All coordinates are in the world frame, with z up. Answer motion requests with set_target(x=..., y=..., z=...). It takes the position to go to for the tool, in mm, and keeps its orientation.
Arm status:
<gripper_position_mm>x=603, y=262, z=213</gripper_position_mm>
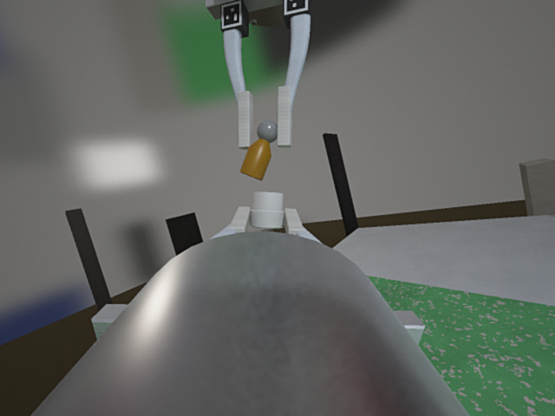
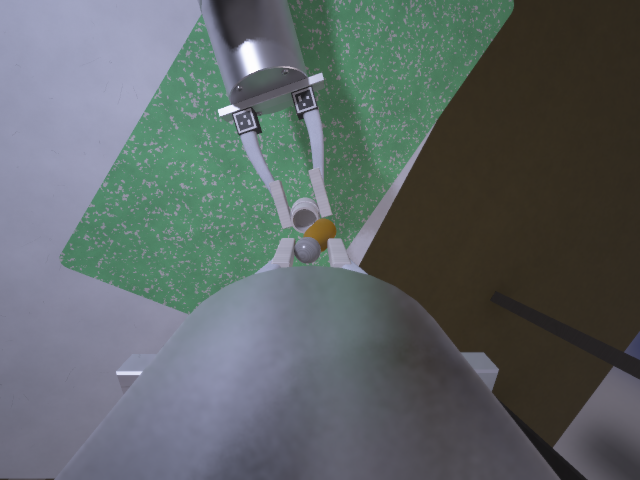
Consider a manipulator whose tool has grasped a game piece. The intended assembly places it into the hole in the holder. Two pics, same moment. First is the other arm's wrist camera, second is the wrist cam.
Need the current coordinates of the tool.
x=603, y=262, z=213
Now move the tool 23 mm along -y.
set_target(x=603, y=239, z=213)
